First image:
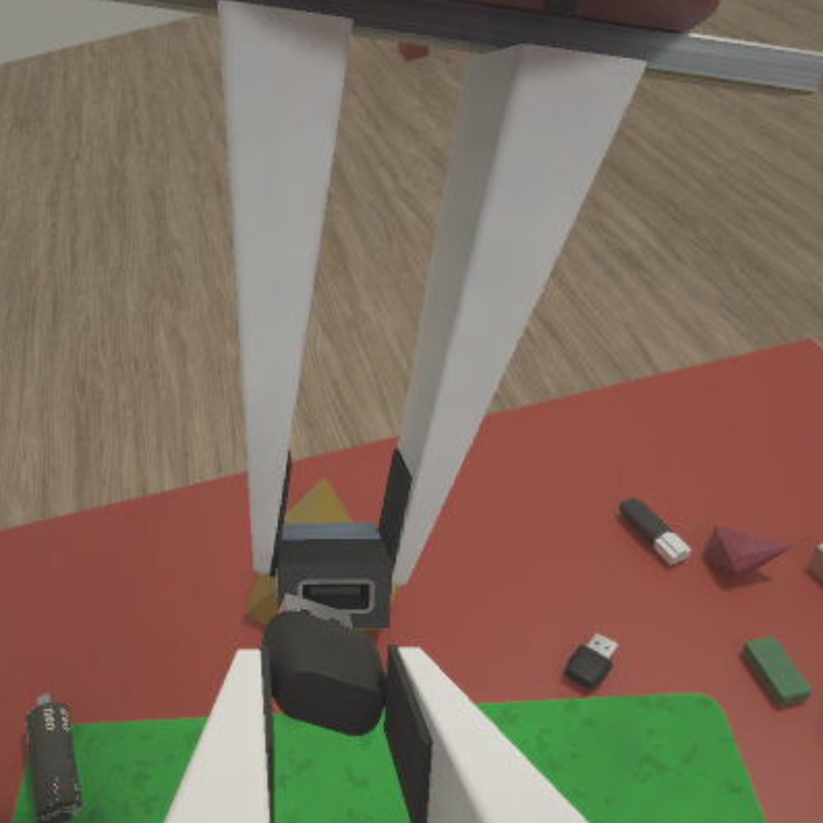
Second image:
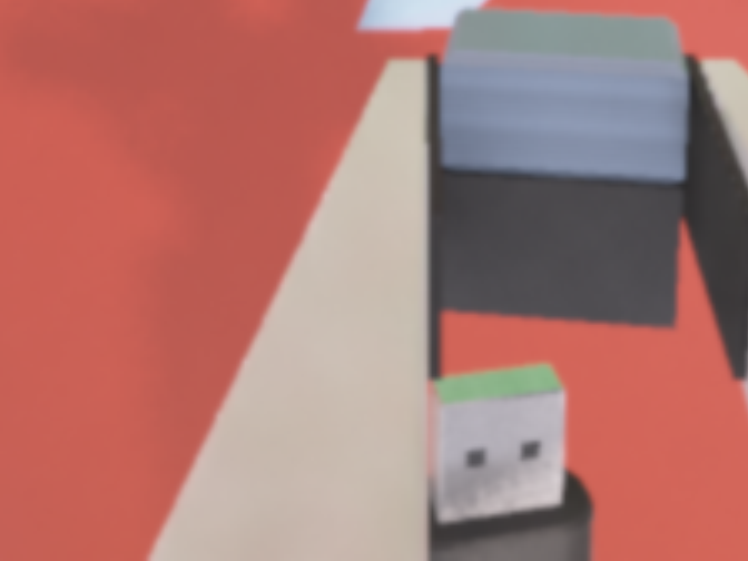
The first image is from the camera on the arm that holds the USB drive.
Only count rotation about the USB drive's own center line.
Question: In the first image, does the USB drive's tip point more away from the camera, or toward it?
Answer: Away

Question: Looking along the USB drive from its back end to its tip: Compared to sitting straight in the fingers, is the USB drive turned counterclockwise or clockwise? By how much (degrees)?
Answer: 19.8 degrees clockwise

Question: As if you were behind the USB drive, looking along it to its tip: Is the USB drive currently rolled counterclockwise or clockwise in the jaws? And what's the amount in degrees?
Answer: 19.8 degrees clockwise

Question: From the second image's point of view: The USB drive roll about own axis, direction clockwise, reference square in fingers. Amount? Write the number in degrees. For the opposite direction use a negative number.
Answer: -19.8

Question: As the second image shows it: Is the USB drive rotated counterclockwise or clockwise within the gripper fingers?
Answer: Counterclockwise
